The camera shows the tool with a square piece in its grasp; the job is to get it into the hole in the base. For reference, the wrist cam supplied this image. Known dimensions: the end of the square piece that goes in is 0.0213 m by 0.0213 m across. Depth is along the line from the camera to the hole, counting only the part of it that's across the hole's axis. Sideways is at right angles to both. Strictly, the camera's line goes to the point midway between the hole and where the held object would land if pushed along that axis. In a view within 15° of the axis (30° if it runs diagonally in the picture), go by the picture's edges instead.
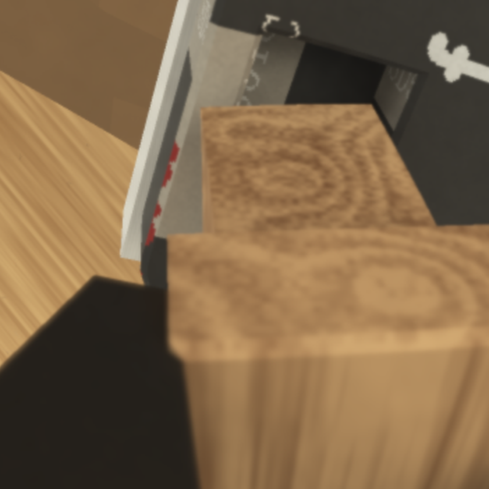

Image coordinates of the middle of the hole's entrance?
x=317, y=128

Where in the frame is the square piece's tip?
x=283, y=179

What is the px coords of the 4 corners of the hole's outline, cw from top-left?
x=264, y=33, x=420, y=77, x=361, y=211, x=217, y=178

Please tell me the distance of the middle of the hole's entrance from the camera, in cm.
10.1 cm

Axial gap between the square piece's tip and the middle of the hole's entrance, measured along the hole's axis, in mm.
5.9 mm

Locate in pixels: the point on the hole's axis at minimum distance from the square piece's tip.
x=326, y=149

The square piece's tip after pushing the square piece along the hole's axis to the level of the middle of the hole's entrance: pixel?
x=277, y=156

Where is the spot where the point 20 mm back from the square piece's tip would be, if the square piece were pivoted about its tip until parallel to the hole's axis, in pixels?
x=309, y=274

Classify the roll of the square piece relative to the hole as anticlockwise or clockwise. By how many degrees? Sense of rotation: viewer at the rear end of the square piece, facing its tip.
anticlockwise, 16°

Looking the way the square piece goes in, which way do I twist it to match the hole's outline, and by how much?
Clockwise, 16°

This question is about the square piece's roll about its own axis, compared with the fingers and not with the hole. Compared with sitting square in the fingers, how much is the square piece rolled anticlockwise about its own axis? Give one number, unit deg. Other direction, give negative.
17

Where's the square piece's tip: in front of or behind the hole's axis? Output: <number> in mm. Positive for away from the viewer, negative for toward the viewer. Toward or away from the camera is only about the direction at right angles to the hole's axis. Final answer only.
2.3
